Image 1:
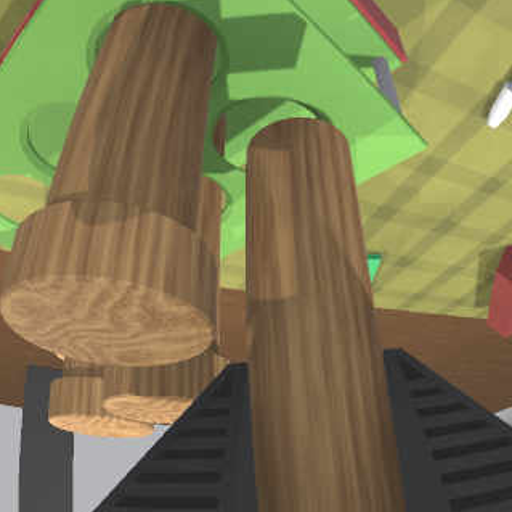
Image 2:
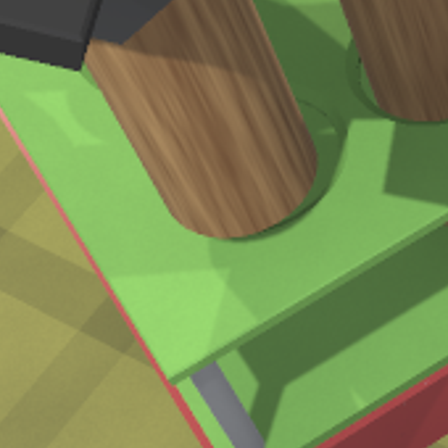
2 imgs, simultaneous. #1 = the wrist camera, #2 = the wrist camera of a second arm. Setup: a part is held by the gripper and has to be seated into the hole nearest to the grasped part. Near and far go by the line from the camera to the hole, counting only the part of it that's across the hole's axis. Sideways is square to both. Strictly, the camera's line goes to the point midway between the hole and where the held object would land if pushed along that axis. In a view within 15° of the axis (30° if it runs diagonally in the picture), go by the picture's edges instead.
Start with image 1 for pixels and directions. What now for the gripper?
Move the part 8 mm to the left and 1 mm away from the viewer. Then push it straight in.
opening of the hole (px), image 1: (267, 143)
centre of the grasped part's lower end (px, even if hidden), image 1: (297, 149)
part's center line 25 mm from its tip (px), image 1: (303, 230)
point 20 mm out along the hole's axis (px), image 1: (268, 205)
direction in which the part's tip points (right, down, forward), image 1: [-0.13, -0.84, 0.53]
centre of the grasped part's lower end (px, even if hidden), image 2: (243, 180)
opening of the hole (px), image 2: (253, 156)
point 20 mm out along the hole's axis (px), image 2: (218, 83)
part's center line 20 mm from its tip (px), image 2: (207, 107)
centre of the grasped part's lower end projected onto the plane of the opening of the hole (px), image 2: (249, 192)
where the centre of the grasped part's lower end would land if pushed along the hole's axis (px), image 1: (297, 139)
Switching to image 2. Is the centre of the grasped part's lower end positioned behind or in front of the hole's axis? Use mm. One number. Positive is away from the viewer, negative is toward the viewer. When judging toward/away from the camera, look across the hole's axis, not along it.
-7
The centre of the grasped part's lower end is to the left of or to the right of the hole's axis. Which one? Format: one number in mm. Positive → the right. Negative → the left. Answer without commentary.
-3
